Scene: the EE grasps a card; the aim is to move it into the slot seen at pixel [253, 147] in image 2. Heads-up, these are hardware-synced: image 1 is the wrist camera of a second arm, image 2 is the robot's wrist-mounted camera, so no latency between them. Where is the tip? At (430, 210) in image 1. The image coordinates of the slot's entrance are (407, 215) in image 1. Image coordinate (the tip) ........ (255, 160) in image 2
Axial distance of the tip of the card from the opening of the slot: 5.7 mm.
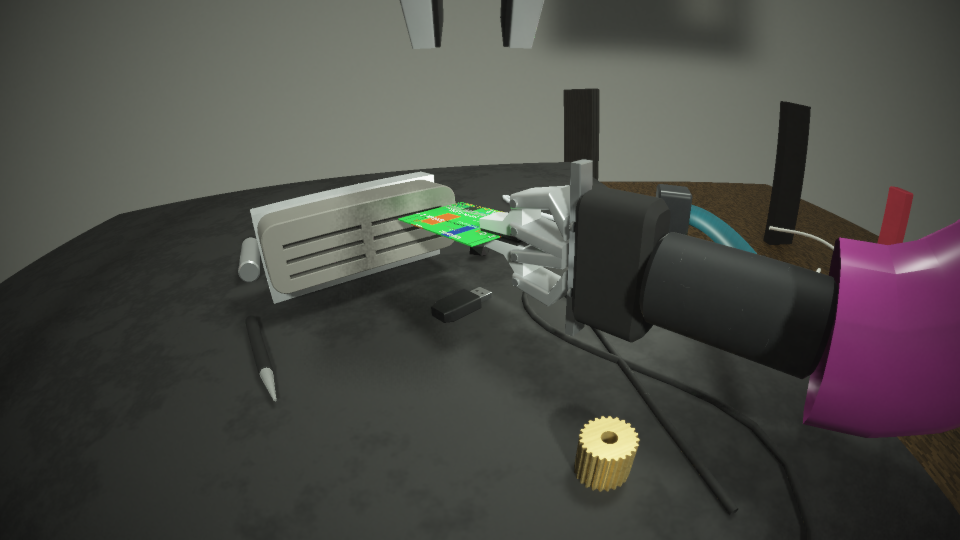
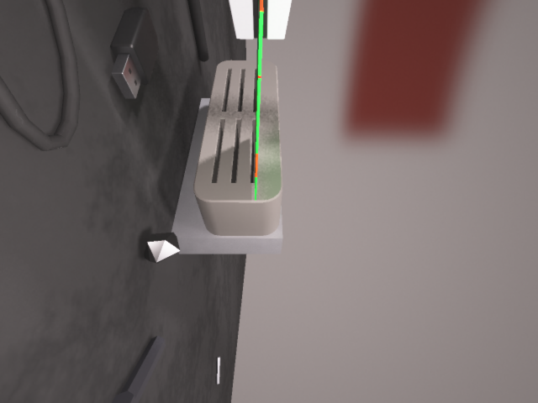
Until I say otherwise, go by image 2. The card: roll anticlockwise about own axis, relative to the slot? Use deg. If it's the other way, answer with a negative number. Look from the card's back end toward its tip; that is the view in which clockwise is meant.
1
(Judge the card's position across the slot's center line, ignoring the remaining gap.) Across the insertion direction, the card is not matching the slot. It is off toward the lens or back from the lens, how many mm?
Toward the lens, 16.4 mm.
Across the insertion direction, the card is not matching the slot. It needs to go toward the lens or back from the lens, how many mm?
Back from the lens, 16.4 mm.
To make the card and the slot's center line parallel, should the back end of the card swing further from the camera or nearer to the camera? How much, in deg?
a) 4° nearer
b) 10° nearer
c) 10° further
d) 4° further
d
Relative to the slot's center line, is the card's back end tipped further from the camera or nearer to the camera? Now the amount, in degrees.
4° nearer
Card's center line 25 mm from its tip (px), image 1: (449, 215)
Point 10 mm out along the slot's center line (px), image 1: (413, 218)
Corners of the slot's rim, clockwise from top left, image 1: (371, 222), (440, 206), (441, 209), (372, 226)
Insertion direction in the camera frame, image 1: [-0.56, -0.32, 0.76]
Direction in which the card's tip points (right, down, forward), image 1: [-0.61, -0.26, 0.74]
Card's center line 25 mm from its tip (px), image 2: (256, 125)
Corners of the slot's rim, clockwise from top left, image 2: (252, 118), (256, 118), (255, 182), (250, 182)
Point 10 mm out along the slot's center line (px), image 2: (253, 134)
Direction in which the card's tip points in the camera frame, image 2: [-0.05, 0.52, 0.85]
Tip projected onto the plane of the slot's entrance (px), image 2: (255, 167)
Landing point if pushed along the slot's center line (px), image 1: (427, 208)
